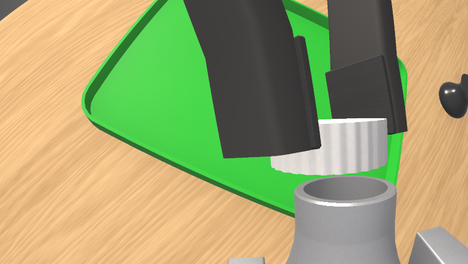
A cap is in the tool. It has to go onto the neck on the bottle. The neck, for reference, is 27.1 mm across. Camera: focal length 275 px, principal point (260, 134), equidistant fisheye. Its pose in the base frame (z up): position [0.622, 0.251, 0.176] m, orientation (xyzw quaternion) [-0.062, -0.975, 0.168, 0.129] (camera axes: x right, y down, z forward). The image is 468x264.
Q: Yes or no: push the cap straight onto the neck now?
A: No. Move the cap 4 mm right and 4 mm toward the camera. Then guide it straight on.

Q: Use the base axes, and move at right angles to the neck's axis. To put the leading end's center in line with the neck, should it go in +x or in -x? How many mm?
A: 1 mm -x

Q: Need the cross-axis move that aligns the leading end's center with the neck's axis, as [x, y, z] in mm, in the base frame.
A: [-1.5, 2.3, 5.4]

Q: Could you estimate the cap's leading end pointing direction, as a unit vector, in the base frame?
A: [0.00, 0.92, -0.39]

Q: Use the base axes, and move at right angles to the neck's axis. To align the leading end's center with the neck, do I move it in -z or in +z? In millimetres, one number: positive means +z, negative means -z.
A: 5

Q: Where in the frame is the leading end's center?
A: (329, 161)

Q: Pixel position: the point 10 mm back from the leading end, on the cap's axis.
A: (327, 125)

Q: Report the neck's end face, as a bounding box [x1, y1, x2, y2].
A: [296, 175, 395, 203]

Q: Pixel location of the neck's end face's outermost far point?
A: (344, 175)

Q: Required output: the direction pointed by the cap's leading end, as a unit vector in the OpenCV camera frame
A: [0.06, 1.00, 0.07]

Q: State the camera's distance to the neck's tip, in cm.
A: 7.3 cm

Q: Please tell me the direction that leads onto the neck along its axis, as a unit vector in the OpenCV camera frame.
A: [0.06, 1.00, 0.07]

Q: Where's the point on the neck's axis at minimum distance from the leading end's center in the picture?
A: (345, 164)

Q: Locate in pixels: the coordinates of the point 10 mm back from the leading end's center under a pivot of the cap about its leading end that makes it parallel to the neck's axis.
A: (327, 125)

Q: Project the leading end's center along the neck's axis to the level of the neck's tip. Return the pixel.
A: (329, 183)

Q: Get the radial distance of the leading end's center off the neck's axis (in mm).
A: 6
